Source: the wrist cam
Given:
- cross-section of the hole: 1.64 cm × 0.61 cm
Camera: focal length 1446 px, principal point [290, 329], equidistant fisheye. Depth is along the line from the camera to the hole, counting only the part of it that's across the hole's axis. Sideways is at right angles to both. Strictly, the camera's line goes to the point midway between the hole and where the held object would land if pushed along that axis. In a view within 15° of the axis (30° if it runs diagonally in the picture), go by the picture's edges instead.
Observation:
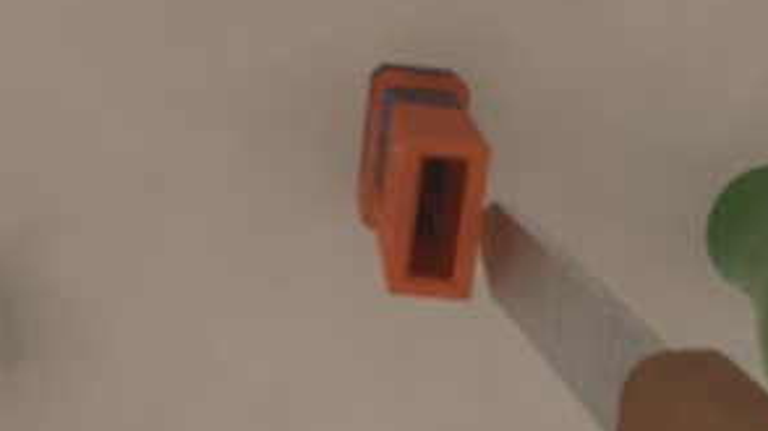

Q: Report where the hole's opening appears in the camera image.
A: [438, 220]
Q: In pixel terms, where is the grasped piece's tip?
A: [484, 230]
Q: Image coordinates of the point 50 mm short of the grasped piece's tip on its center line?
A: [615, 369]
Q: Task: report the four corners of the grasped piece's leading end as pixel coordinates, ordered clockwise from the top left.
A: [480, 211], [488, 211], [487, 249], [479, 250]
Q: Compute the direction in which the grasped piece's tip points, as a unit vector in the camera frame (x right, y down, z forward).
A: [-0.14, -0.34, 0.93]
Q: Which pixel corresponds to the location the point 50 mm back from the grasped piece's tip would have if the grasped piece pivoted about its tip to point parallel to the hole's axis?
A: [548, 367]
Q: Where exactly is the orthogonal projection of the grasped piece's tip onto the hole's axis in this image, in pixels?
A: [440, 223]
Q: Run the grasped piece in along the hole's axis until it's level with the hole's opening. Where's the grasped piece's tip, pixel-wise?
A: [482, 227]
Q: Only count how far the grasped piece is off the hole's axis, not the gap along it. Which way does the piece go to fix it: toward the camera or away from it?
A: Toward the camera, 3.3 mm.
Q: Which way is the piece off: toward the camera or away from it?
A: Away from the camera, 3.3 mm.
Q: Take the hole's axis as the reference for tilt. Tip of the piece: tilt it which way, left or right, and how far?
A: 7° to the right
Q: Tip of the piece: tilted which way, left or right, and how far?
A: 7° to the left
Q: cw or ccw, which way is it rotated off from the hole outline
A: ccw
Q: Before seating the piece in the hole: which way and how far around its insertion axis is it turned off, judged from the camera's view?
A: counterclockwise 6°
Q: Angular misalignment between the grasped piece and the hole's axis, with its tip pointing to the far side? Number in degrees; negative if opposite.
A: -4
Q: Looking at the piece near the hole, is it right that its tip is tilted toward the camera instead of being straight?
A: Yes
